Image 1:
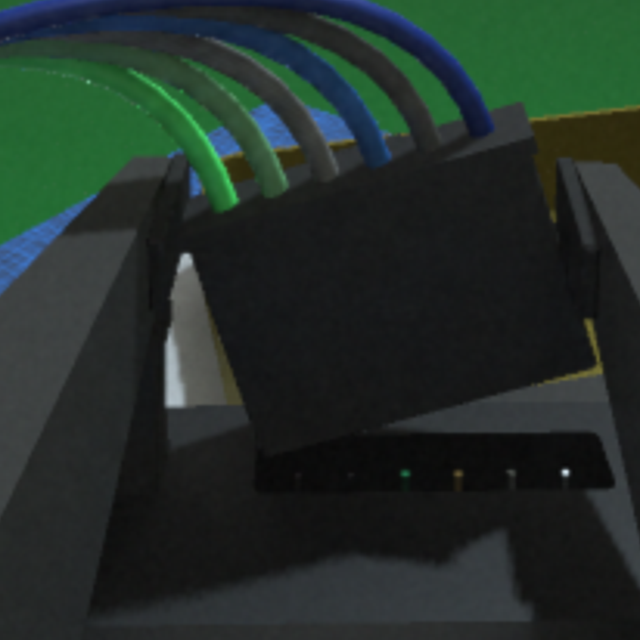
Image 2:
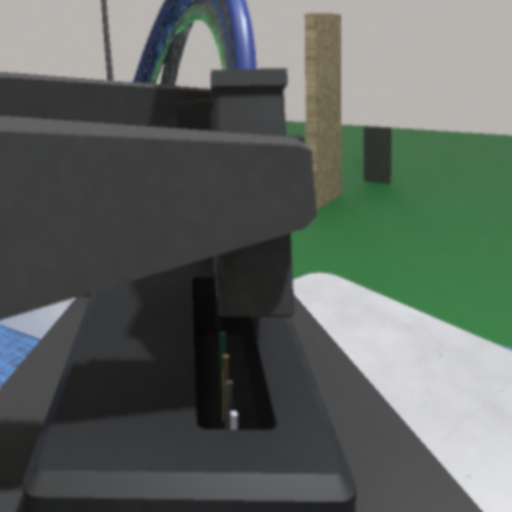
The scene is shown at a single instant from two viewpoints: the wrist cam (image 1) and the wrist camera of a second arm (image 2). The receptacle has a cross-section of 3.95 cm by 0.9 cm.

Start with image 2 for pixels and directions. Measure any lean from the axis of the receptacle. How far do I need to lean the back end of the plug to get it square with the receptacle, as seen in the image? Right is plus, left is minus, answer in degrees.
2°

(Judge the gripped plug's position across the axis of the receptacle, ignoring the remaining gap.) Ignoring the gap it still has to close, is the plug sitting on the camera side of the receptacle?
No

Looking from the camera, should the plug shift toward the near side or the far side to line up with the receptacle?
Near side

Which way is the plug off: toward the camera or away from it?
Away from the camera, 1 mm.

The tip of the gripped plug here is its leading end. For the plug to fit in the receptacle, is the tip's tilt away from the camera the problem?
No

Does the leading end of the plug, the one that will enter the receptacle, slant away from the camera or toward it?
toward

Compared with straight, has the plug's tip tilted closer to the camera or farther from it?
Closer to the camera.

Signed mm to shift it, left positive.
3 mm
